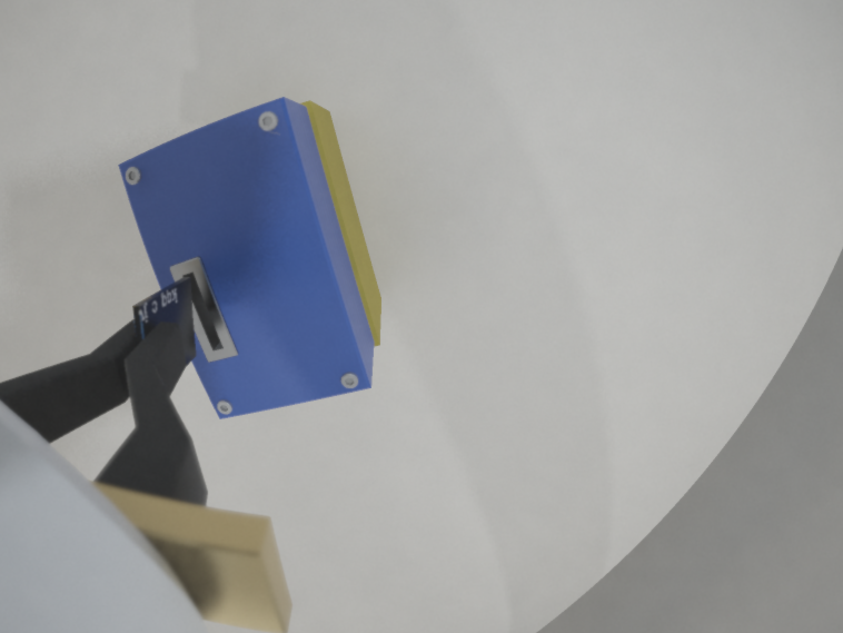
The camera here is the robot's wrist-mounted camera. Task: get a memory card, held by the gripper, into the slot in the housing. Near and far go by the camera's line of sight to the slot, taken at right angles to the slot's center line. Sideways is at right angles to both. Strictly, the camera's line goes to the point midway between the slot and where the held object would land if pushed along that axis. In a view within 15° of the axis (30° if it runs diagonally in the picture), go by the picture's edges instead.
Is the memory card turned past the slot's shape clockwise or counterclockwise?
clockwise
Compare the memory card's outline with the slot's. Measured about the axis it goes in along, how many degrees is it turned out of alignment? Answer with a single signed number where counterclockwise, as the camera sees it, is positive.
-17.7 degrees
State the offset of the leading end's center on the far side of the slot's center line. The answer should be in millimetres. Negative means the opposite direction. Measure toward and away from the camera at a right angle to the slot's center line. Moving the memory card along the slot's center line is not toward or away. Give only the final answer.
0.1
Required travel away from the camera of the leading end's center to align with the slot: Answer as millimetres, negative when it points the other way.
-0.1
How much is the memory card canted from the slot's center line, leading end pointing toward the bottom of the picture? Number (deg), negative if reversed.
2.6
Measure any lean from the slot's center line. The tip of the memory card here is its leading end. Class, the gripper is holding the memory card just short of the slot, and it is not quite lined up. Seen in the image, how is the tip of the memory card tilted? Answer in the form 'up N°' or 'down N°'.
down 2.6°
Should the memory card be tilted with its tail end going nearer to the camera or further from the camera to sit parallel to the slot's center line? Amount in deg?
further, 5.5°
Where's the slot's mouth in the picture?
[202, 312]
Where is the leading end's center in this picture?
[190, 317]
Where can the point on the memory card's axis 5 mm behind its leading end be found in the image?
[183, 322]
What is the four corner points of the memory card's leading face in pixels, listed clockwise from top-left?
[184, 276], [190, 276], [196, 355], [190, 355]
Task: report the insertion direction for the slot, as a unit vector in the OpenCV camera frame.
[-0.04, -0.38, 0.93]
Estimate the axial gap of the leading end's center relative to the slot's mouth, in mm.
6.8 mm
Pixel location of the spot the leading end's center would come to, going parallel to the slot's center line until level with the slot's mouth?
[198, 308]
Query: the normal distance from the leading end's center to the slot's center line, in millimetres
1.8 mm
